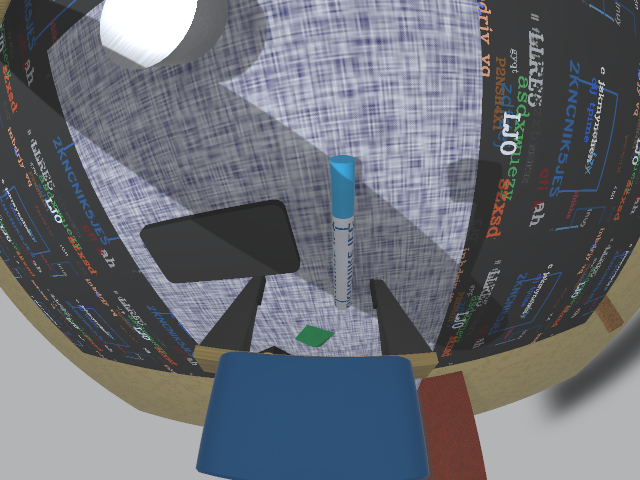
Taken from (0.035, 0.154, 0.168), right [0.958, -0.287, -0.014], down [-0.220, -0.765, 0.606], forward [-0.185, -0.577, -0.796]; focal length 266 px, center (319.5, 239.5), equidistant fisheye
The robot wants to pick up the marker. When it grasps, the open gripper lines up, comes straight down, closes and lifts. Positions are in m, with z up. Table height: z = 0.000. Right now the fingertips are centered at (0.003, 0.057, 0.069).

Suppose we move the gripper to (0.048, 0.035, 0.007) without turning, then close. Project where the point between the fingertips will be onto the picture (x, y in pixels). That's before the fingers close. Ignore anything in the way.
(386, 227)

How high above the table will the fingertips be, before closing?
0.007 m

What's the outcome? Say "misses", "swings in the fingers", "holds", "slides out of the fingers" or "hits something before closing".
hits something before closing
